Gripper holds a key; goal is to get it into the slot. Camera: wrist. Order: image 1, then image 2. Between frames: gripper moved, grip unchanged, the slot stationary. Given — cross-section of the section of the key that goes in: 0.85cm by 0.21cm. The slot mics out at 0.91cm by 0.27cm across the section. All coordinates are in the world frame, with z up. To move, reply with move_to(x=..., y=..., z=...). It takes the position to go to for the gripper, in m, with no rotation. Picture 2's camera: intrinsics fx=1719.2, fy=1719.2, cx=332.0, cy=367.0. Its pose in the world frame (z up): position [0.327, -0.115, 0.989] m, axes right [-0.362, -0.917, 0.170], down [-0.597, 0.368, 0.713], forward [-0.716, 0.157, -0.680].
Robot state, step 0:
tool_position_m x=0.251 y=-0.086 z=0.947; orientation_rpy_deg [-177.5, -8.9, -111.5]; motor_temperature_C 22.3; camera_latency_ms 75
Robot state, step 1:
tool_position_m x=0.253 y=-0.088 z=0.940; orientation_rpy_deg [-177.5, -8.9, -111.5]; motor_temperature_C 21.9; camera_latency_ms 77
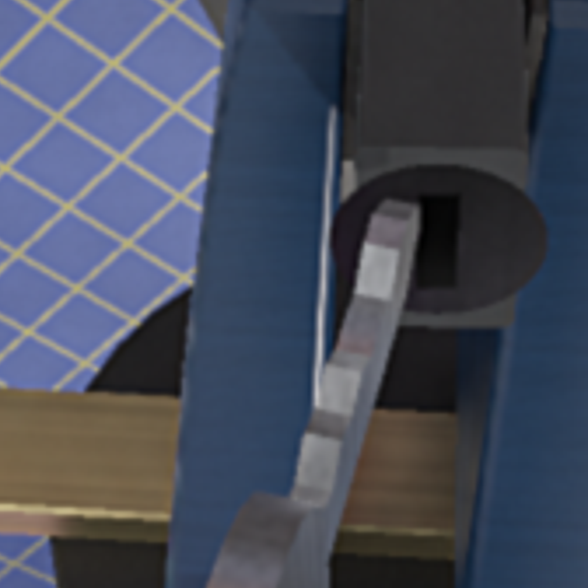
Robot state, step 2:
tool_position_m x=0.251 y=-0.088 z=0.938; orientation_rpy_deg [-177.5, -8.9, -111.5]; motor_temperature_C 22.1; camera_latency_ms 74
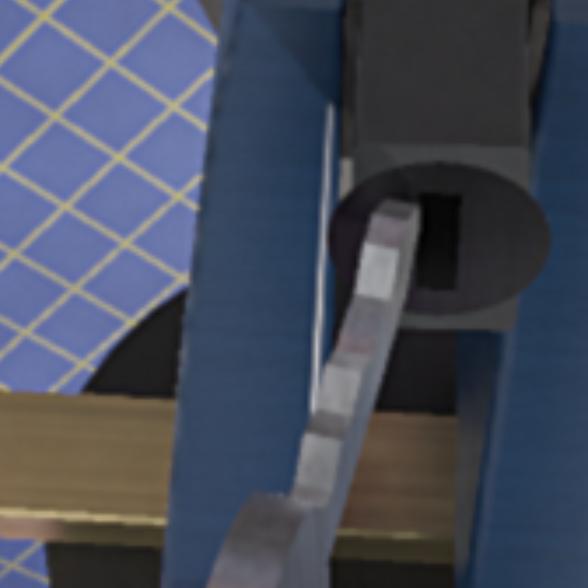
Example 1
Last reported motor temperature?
22.1 C

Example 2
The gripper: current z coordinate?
0.938 m

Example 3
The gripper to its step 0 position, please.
move_to(x=0.251, y=-0.086, z=0.947)

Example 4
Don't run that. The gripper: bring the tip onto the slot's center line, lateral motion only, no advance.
move_to(x=0.247, y=-0.089, z=0.938)
